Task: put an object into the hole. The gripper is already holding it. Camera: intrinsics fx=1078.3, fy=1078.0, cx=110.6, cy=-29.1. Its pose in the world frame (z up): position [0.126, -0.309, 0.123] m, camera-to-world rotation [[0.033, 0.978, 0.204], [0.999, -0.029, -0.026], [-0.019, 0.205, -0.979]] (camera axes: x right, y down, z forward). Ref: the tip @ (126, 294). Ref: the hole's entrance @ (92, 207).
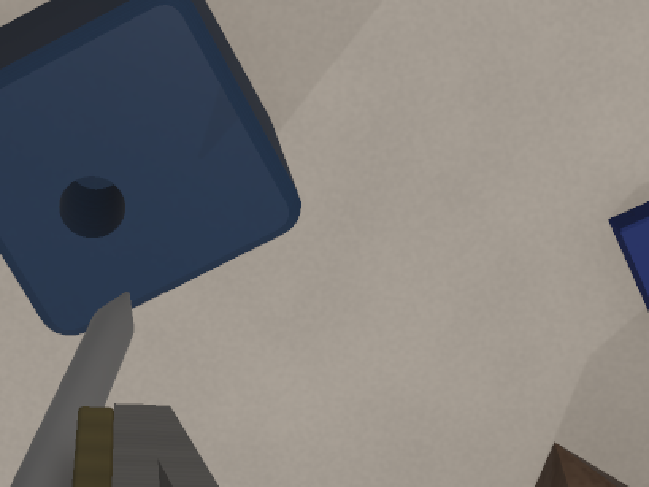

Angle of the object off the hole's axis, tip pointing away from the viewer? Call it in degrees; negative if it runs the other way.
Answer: 0
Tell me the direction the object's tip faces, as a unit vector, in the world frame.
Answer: [0.02, 0.21, -0.98]
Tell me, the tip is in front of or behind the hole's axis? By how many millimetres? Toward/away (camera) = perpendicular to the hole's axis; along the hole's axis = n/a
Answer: 4.8 mm behind
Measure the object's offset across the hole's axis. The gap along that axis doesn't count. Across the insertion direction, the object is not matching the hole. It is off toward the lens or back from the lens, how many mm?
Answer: Back from the lens, 4.8 mm.
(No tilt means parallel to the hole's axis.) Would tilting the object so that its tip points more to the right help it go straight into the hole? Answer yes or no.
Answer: no
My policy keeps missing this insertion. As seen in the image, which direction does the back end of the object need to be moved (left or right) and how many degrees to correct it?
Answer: Right, 12 degrees
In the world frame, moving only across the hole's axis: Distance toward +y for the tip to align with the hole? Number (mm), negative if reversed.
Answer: -3.3
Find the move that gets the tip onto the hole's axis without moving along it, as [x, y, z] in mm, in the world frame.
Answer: [-5.1, -3.3, 0.0]
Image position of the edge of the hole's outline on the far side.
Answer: (90, 238)
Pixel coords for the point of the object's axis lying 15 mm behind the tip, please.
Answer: (86, 384)
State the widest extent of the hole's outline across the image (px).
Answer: 66
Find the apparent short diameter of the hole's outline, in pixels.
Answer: 61
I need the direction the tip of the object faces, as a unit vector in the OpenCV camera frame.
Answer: [0.22, -0.19, 0.96]
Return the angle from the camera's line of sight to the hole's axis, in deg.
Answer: 24
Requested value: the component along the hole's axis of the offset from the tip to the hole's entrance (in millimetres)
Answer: 8.1
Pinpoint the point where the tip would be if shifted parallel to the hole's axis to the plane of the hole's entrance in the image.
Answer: (127, 254)
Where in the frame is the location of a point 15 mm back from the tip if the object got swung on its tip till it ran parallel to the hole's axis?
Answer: (125, 389)
